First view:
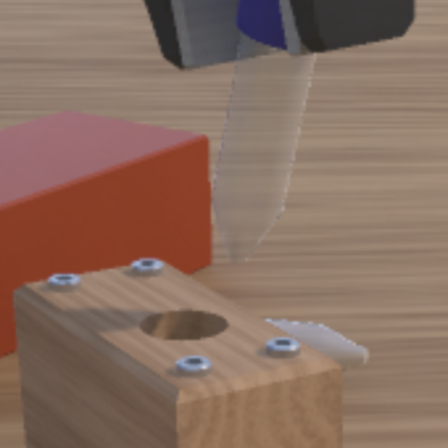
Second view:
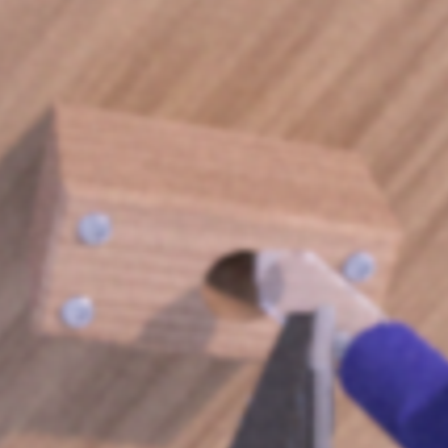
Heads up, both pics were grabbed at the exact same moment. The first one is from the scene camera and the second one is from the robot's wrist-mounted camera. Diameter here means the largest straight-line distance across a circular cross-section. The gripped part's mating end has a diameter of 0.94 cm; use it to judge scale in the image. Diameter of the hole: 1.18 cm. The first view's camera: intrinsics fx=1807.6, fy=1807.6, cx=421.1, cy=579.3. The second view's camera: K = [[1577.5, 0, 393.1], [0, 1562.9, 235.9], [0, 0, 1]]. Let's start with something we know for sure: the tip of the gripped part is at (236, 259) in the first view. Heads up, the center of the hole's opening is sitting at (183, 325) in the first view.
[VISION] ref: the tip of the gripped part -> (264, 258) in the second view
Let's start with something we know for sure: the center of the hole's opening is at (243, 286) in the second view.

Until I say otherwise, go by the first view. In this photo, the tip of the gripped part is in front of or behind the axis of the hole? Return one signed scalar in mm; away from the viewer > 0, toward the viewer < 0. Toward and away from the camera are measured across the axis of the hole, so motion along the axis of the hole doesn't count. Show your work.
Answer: The first view: leading end at (236, 259), hole at (183, 325)
The second view: leading end at (264, 258), hole at (243, 286)
Let g be the gap along the axis, d the offset away from the first view's camera, and s the offset to the right in the first view
s ≈ 7.2 mm
In the first view it looks 8.4 mm out along the axis: 0.94 g + 0.34 d - 0.01 s = 8.4
In the second view it looks -2.8 mm out along the axis: 0.46 g - 0.74 d - 0.49 s = -2.8
Solving: g = 7.6 mm, d = 3.8 mm
So: +3.8
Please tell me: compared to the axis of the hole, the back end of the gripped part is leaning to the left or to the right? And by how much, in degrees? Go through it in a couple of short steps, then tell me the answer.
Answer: Leading end at (236, 259)
30 mm back along its center line: (277, 48)
If it were straight, that would be at (230, 28)
The difference has a component of 45.7 px to the right
At about 8.09 px/mm, that's 45.7 / 8.09 = 5.6 mm
Its back end leans asin(5.6 / 30) = 11° that way, so its leading end points to the left
So: right, 11°
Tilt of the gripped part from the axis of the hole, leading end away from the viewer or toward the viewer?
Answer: away
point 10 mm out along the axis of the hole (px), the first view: (181, 252)
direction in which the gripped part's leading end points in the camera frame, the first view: [-0.23, 0.76, 0.61]
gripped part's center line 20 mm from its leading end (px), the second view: (332, 319)
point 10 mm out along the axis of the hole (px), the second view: (253, 318)
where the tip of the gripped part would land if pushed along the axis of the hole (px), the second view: (256, 235)
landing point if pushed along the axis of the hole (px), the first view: (237, 314)
